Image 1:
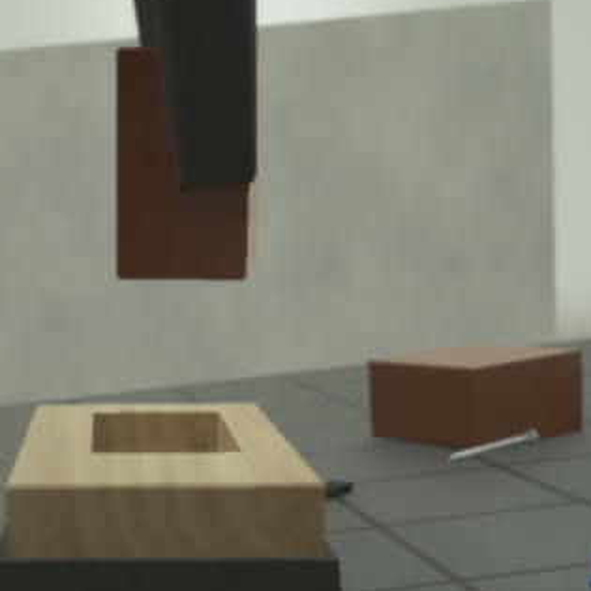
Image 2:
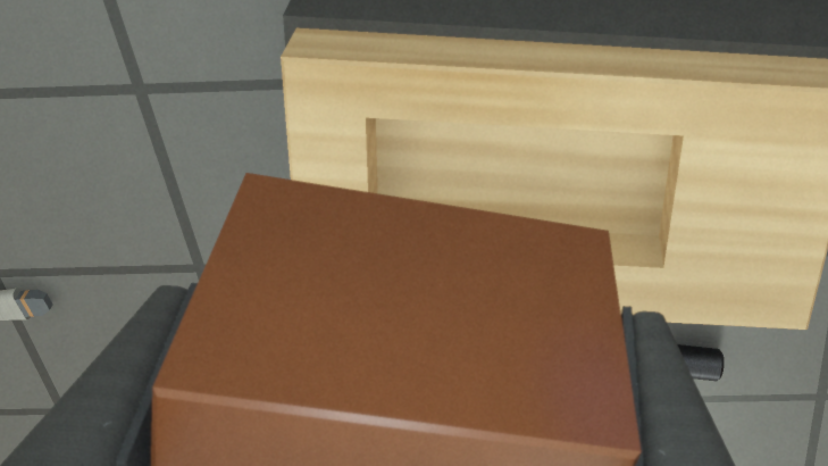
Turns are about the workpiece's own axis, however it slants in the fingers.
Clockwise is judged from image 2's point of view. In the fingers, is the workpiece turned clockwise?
Yes
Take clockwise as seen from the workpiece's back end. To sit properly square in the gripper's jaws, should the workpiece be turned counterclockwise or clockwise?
Counterclockwise
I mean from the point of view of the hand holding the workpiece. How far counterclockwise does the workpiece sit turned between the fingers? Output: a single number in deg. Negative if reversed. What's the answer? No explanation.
-9
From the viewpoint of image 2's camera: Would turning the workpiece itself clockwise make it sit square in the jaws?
No
